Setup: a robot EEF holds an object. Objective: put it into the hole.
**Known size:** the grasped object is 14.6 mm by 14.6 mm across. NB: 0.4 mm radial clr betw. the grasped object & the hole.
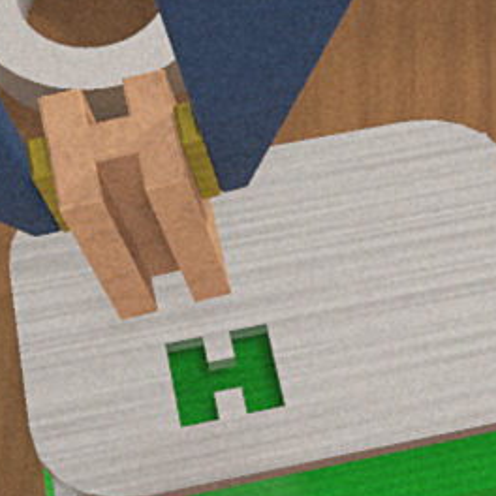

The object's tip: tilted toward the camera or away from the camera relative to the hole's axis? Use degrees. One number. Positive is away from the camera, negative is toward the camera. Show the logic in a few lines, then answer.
Tip at (166, 258)
30 mm back along its center line: (118, 152)
If it were straight, that would be at (129, 94)
The difference has a component of 47.9 px toward the camera
At about 6.28 px/mm, that's 47.9 / 6.28 = 7.6 mm
Its tail end leans asin(7.6 / 30) = 15° that way, so its tip points away from the camera
Answer: 15
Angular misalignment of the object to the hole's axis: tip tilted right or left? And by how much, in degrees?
Right, 5°
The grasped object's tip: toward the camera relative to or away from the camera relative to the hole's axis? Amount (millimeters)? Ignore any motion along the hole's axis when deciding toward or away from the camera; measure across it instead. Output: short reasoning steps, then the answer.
Tip at (166, 258), hole at (224, 374)
Gap along the axis ≈ 31.0 mm
Pushed straight in, it lands at (196, 391)
Its miss has a component of 11.3 px toward the camera
Scale that way ≈ 5.54 px/mm
Offset = 11.3 / 5.54 = 2.0 mm
Answer: Toward, 2.0 mm
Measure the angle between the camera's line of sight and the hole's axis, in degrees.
36°
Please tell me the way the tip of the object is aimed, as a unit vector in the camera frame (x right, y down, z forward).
[0.03, 0.33, 0.94]
